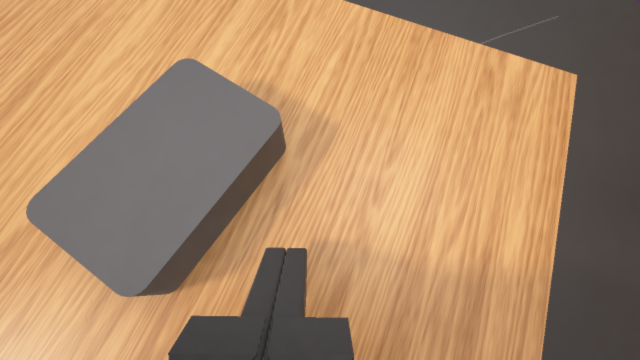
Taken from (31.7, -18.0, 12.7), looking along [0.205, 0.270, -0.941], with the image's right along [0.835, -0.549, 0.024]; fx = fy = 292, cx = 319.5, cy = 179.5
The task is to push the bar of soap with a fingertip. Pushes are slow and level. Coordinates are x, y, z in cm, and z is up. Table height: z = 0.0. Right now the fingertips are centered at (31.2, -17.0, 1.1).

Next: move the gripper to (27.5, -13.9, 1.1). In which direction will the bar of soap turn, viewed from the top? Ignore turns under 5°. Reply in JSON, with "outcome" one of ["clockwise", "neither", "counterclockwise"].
{"outcome": "clockwise"}

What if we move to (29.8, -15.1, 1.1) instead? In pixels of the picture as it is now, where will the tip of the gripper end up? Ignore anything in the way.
(230, 249)

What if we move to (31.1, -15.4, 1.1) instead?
(263, 234)
